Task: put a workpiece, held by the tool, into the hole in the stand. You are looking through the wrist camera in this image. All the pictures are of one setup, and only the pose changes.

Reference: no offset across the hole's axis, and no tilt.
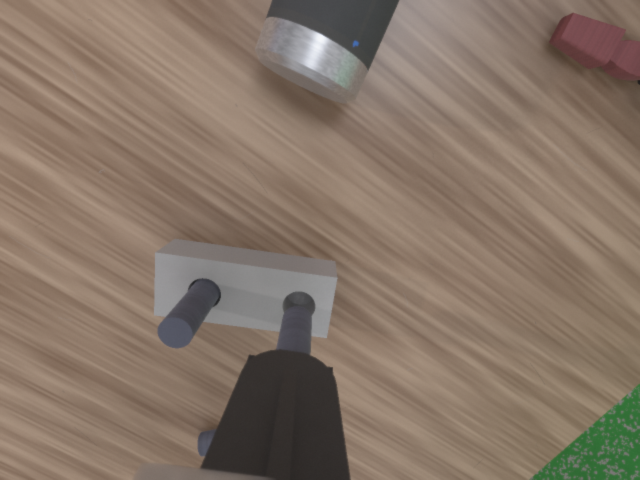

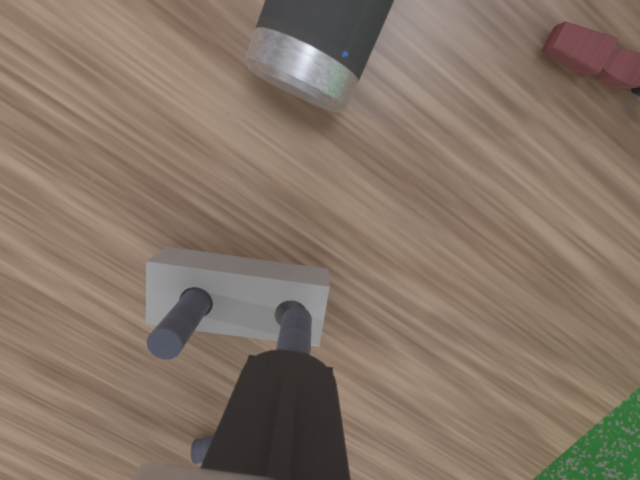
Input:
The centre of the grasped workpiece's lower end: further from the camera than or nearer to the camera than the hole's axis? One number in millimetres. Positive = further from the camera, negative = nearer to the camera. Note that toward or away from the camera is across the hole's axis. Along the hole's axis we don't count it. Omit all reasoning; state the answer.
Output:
-3
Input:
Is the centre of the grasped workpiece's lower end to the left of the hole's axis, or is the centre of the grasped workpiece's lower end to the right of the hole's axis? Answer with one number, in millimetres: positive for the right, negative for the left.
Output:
+2
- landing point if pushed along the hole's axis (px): x=298, y=308

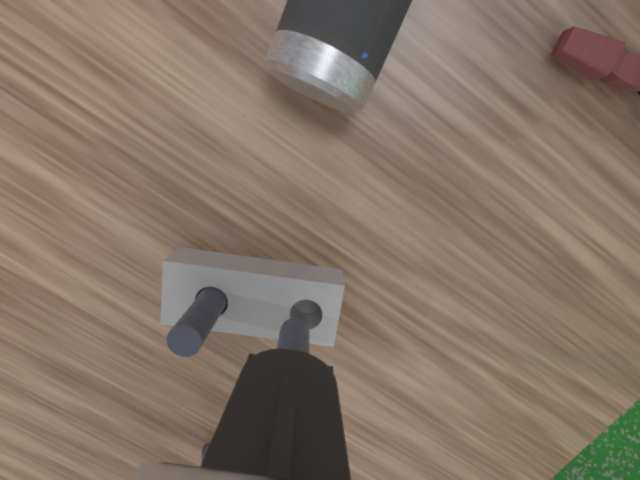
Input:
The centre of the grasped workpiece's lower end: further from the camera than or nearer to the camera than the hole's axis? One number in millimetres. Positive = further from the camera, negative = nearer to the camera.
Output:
+2
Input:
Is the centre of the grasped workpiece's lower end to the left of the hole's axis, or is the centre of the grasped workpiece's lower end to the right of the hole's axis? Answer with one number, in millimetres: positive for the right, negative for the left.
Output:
-3
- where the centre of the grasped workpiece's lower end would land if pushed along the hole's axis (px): x=296, y=319

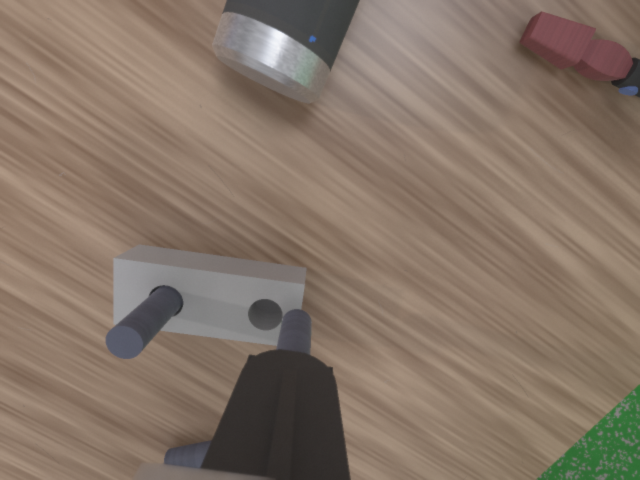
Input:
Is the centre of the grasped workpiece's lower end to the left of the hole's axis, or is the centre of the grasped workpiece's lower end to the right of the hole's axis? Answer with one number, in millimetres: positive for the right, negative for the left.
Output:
+11
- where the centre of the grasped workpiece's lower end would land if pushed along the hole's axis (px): x=297, y=317

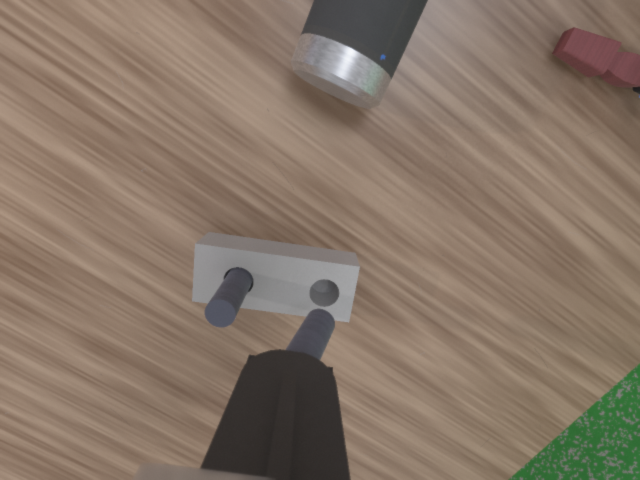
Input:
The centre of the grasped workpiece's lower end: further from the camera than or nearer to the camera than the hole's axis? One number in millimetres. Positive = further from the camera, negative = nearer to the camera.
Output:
0
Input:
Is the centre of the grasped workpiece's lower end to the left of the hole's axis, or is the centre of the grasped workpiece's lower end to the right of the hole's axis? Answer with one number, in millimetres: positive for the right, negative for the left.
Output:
-2
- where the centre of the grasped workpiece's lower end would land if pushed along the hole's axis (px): x=320, y=292

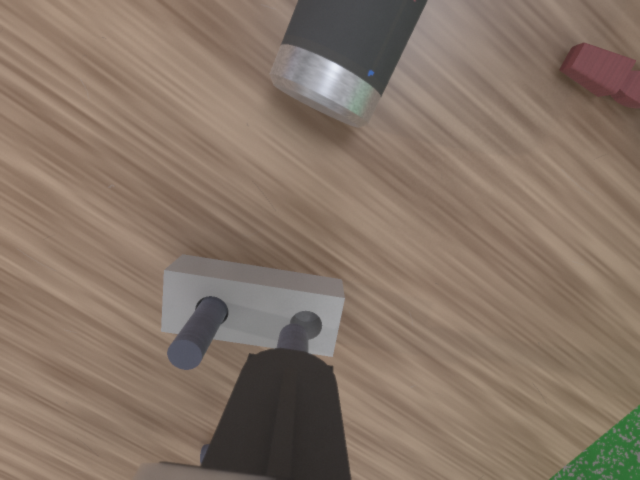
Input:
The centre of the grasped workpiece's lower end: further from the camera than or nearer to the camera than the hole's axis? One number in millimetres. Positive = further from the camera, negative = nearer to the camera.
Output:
0
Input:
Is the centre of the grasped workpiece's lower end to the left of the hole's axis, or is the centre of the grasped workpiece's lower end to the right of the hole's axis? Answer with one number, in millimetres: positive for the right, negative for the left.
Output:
-4
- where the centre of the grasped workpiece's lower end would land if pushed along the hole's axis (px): x=295, y=324

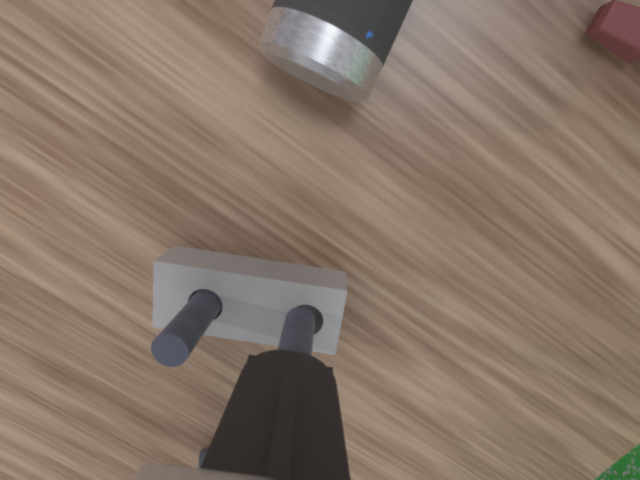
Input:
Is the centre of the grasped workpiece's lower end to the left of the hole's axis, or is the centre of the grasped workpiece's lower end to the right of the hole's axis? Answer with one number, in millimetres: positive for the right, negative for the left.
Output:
-2
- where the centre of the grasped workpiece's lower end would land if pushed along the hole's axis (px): x=300, y=319
